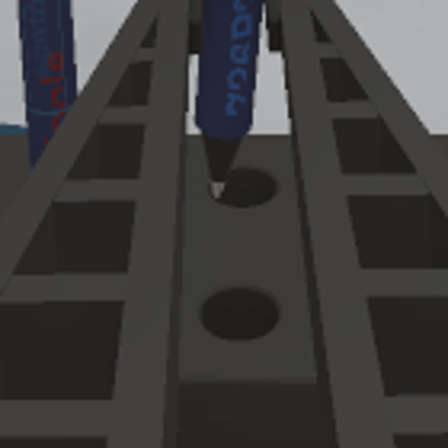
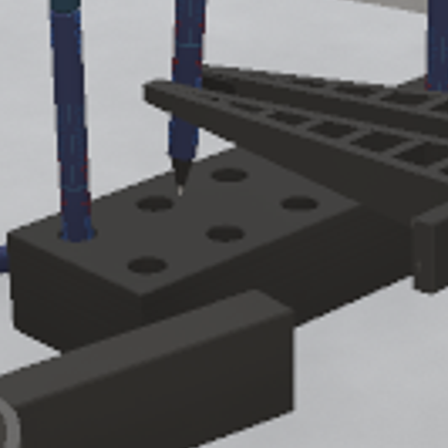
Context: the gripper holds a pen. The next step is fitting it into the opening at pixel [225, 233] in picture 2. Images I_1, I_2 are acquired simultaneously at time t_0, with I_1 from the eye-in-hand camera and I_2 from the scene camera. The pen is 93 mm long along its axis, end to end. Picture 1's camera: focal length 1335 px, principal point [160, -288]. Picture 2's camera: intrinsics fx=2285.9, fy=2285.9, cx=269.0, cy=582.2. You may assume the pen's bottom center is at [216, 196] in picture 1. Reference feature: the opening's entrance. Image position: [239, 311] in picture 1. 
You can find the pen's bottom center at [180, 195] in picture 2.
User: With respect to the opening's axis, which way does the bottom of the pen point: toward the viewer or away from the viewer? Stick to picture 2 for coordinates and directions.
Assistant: toward

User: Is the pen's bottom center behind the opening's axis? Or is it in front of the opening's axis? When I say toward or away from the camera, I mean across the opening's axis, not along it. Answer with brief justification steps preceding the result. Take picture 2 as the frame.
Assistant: Picture 2: bottom at [180, 195], opening at [225, 233]
Picture 1: bottom at [216, 196], opening at [239, 311]
Let g be the gap along the axis, d the offset away from picture 2's camera, and s the offset to the right in picture 2
s ≈ -11.2 mm
In picture 2 it looks 9.6 mm out along the axis: 0.91 g + 0.41 d = 9.6
In picture 1 it looks -2.4 mm across the axis (right is positive): 0.71 d + 0.71 s = -2.4
Solving: g = 7.0 mm, d = 7.8 mm
So: behind

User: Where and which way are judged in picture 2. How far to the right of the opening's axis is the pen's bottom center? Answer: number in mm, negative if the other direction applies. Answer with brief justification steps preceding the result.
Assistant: Bottom at [180, 195], opening at [225, 233]
Gap along the axis ≈ 7.0 mm
Pushed straight in, it lands at [180, 221]
Its miss has a component of 44.2 px to the left
Scale that way ≈ 3.95 px/mm
Offset = 44.2 / 3.95 = 11.2 mm
So: -11.2
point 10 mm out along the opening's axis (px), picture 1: [236, 239]
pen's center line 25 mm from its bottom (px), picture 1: [231, 22]
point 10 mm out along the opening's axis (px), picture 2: [224, 196]
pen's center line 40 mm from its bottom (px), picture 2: [188, 39]
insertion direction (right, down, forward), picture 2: [0.01, 0.84, 0.54]
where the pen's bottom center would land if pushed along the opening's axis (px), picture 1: [218, 242]
